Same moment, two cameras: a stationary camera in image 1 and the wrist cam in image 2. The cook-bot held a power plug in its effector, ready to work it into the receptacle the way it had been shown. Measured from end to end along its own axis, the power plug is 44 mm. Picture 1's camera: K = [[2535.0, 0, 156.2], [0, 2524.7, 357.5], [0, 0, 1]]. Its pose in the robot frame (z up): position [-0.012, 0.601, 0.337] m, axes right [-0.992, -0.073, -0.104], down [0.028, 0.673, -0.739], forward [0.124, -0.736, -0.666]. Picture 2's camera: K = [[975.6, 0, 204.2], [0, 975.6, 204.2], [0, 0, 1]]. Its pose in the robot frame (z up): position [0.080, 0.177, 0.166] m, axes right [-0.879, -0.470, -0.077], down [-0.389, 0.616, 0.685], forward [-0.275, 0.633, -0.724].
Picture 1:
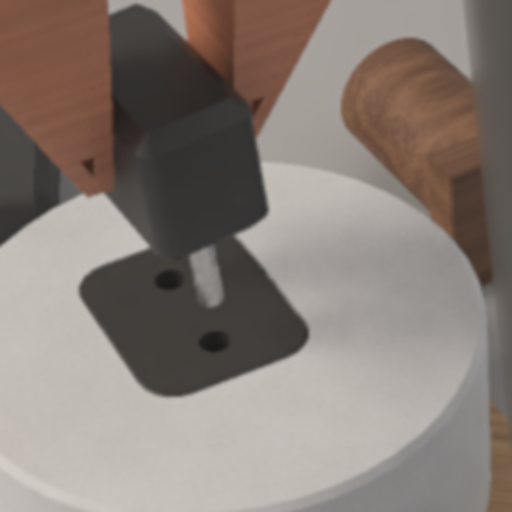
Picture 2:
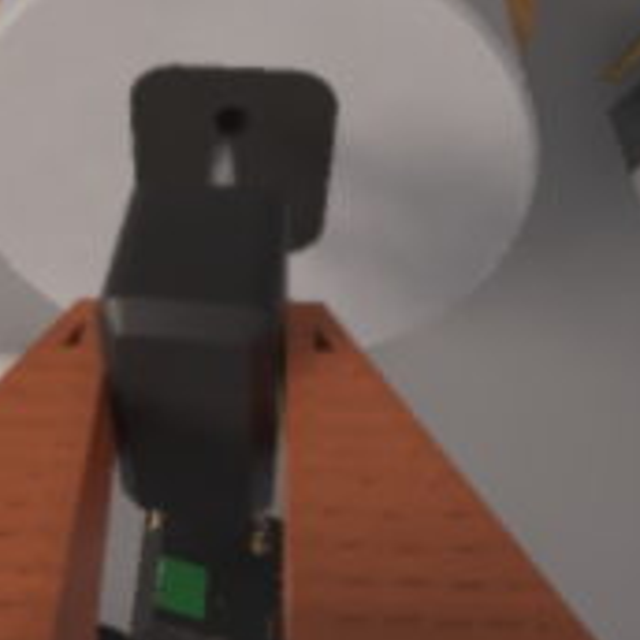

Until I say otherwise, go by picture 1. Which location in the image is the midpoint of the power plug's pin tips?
(187,272)
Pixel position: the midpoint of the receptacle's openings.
(192,310)
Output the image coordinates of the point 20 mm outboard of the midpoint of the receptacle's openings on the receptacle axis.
(180,221)
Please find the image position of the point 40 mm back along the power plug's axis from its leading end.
(146,83)
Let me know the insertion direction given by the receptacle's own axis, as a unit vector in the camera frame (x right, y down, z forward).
[0.10, 0.74, 0.67]
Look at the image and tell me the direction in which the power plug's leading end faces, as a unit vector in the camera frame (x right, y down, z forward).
[0.17, 0.74, 0.64]
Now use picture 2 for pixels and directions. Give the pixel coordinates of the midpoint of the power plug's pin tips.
(229,201)
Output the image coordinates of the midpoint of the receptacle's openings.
(231,168)
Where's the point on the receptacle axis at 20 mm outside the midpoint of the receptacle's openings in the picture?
(223,258)
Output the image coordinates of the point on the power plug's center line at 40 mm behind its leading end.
(192,411)
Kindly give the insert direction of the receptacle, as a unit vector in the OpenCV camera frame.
[0.08, -0.69, 0.72]
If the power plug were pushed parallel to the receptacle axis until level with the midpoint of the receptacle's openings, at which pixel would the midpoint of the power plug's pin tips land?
(232,166)
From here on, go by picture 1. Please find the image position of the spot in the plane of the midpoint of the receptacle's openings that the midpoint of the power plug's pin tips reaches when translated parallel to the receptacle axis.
(191,308)
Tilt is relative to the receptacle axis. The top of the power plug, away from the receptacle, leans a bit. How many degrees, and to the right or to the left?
4° to the left
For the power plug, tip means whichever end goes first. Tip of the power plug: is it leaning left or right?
Right.
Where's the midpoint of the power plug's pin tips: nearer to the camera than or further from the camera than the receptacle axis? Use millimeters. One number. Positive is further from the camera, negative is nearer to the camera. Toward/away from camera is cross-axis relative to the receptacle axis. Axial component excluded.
0.5
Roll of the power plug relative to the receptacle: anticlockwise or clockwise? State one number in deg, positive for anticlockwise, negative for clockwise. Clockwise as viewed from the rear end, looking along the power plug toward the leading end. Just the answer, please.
2
